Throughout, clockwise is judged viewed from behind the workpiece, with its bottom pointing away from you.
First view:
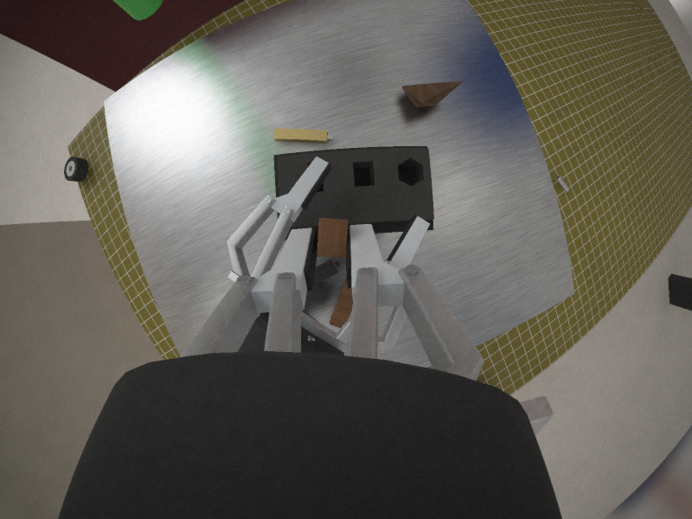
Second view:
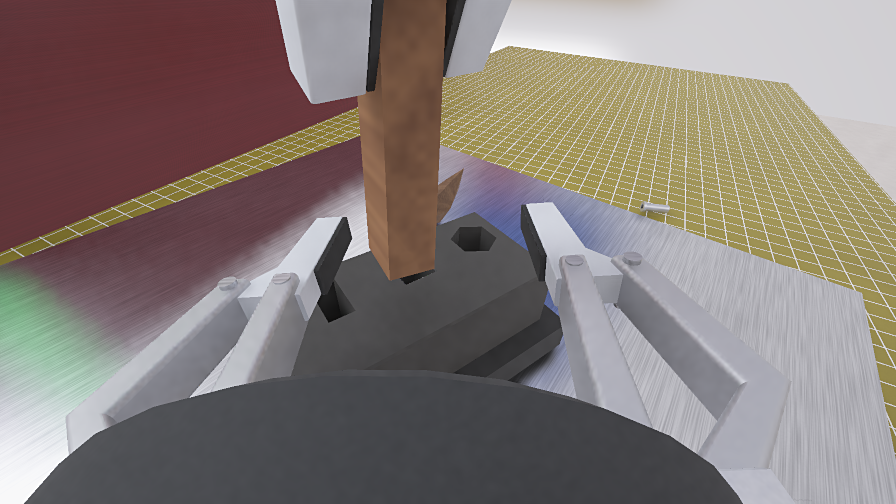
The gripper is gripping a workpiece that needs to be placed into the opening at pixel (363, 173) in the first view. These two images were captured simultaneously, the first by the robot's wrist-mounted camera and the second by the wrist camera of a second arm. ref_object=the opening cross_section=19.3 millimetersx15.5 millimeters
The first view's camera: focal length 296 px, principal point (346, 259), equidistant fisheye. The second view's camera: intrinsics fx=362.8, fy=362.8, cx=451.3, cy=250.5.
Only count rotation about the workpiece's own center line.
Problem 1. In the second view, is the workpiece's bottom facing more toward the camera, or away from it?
Away
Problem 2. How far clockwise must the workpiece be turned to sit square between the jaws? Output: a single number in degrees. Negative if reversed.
-7
